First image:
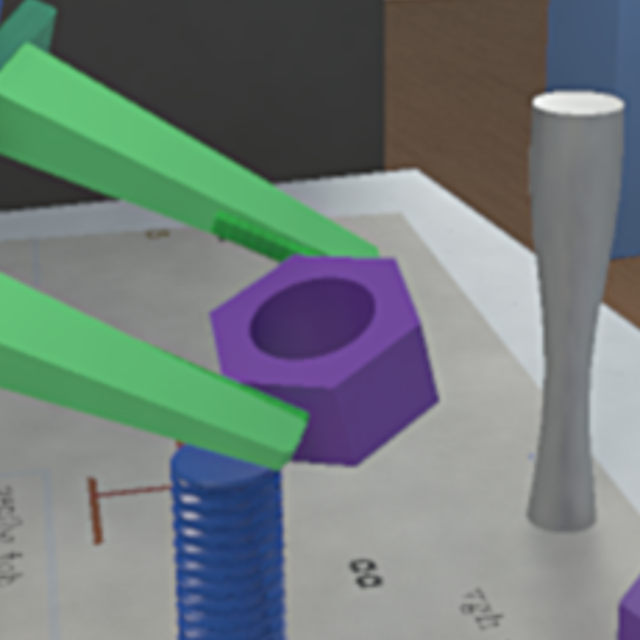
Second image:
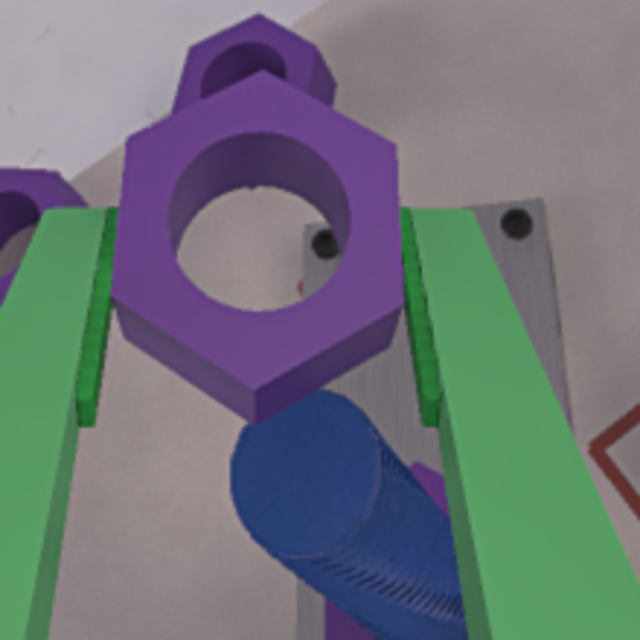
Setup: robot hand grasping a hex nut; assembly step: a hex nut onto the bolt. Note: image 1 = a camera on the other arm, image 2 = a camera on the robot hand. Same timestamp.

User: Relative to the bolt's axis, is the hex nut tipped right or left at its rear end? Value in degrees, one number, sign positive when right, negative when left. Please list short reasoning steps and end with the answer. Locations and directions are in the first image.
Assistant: Leading end at x=335, y=396
10 mm back along its center line: x=321, y=350
If it were straight, that would be at x=334, y=340
The difference has a component of 13.2 px left
At about 6.14 px/mm, that's 13.2 / 6.14 = 2.1 mm
Its rear end leans asin(2.1 / 10) = 12° that way, so its leading end points right
=> -12

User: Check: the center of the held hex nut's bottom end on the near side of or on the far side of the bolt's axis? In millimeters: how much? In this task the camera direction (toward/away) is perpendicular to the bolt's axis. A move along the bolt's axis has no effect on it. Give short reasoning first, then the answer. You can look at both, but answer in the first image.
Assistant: The first image: leading end at x=335, y=396, bolt at x=225, y=456
The second image: leading end at x=259, y=266, bolt at x=302, y=467
Let g be the gap along the axis, d the offset away from the first image's camera, and s the offset to the right in the first image
s ≈ 18.6 mm
In the first image it looks 9.0 mm out along the axis: 0.89 g + 0.45 d - 0.02 s = 9.0
In the second image it looks -13.2 mm across the axis (down is positive): 0.91 d - 0.4 s = -13.2
Solving: g = 13.7 mm, d = -6.3 mm
=> 6.3 mm to the near side

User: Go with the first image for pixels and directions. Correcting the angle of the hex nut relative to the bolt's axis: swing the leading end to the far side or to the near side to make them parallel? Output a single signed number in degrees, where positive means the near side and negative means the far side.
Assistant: 16
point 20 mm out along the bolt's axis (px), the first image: x=221, y=349
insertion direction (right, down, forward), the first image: [0.00, 0.95, 0.33]
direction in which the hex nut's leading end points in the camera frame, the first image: [0.19, 0.80, 0.57]
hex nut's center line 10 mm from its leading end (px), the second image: x=259, y=238
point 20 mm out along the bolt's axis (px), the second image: x=247, y=412
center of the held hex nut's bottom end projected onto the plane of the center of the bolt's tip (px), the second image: x=292, y=308
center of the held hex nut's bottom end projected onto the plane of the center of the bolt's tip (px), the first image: x=336, y=469
